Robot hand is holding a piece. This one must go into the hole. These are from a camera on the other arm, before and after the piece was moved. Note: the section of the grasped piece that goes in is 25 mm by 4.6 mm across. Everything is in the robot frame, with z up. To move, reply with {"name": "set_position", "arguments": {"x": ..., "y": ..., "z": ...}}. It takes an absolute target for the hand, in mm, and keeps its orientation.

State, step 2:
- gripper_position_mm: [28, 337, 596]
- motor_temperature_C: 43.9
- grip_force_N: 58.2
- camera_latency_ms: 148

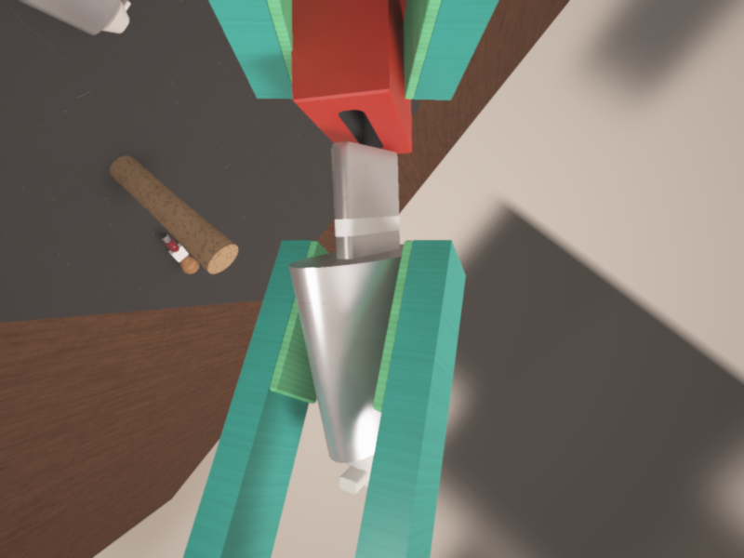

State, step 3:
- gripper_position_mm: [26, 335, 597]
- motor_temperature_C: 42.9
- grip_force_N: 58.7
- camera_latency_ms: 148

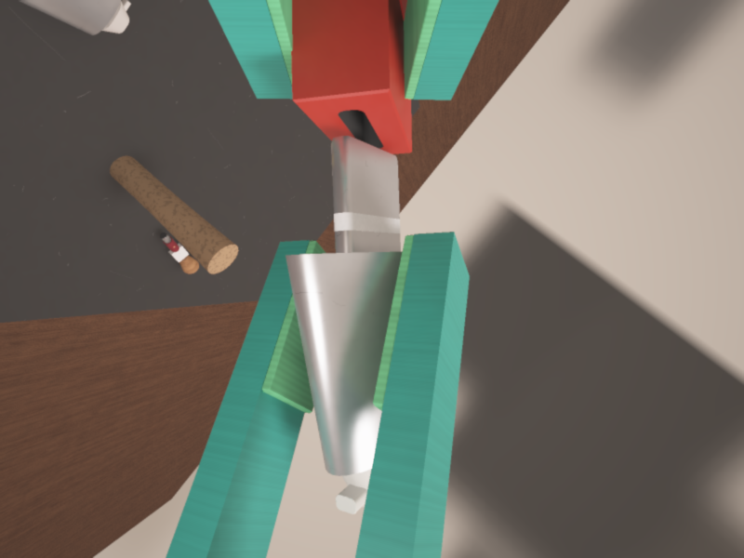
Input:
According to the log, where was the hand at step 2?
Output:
[28, 337, 596]
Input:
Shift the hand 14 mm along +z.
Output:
{"name": "set_position", "arguments": {"x": 26, "y": 335, "z": 611}}
